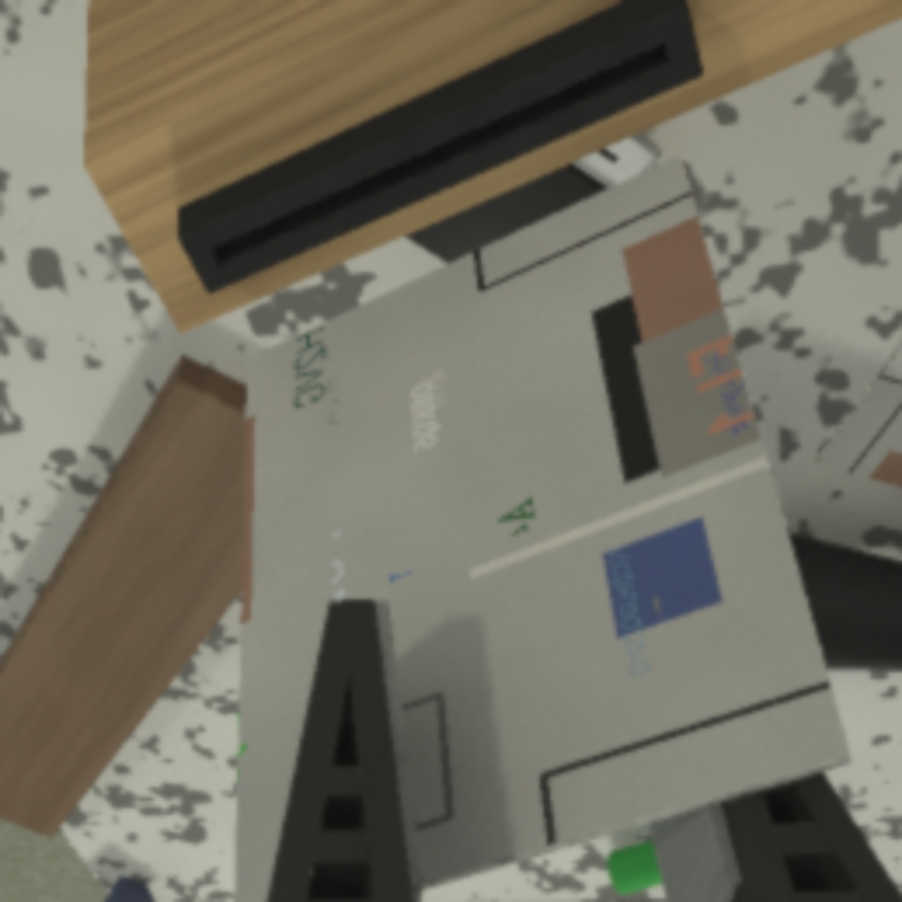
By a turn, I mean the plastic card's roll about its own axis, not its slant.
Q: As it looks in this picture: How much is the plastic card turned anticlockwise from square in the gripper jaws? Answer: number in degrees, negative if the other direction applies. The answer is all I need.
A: 30

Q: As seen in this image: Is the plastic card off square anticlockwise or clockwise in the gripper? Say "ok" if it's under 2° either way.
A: anticlockwise

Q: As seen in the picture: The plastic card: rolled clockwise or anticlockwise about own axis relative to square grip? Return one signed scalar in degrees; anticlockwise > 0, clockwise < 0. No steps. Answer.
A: 30

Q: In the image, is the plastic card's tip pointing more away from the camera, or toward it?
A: away

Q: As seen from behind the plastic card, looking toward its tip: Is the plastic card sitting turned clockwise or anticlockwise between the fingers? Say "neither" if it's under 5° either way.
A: anticlockwise
